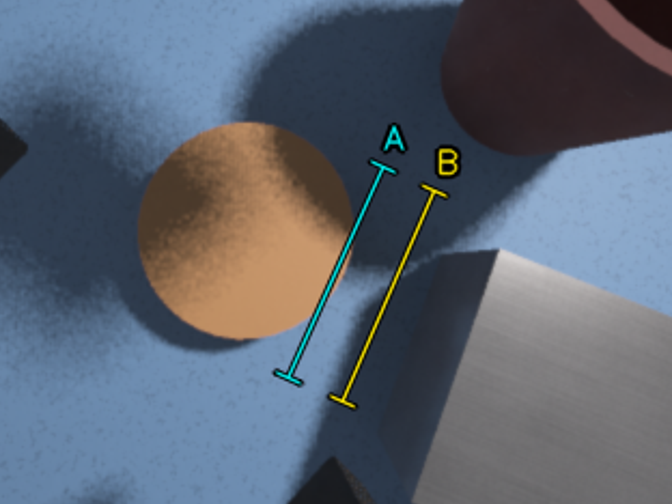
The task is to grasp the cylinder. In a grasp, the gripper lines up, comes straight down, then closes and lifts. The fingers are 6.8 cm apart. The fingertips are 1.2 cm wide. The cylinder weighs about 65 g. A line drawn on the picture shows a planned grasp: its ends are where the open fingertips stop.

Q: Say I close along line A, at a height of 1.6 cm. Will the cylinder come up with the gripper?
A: No
